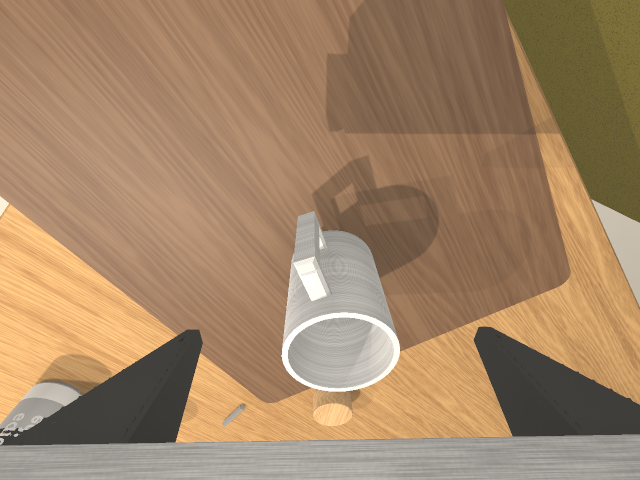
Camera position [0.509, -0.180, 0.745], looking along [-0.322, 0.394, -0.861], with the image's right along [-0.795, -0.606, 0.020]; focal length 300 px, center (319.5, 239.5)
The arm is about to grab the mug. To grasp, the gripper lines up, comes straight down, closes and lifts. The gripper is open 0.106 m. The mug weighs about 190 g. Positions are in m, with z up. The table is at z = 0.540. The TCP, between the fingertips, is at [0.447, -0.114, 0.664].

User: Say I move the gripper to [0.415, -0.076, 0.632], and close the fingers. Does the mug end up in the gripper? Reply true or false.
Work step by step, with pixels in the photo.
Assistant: Open fingertips: [241, 352] and [430, 350]
Their height above the table: 0.092 m
Way in: clear.
Between the pads: nothing. They close 0.002 m short of it.
Answer: false

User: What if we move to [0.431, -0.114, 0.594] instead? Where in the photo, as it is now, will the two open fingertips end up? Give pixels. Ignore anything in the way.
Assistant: [262, 255] and [438, 254]

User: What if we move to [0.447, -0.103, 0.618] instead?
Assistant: [220, 279] and [419, 277]

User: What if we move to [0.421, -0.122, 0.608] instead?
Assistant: [282, 268] and [470, 267]

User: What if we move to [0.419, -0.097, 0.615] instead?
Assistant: [259, 304] and [442, 303]

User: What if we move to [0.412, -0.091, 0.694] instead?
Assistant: [235, 474] and [522, 468]

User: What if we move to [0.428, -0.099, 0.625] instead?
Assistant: [243, 308] and [440, 307]

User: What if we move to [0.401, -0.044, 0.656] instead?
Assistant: [224, 430] and [417, 427]

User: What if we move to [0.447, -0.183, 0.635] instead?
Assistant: [308, 171] and [584, 171]
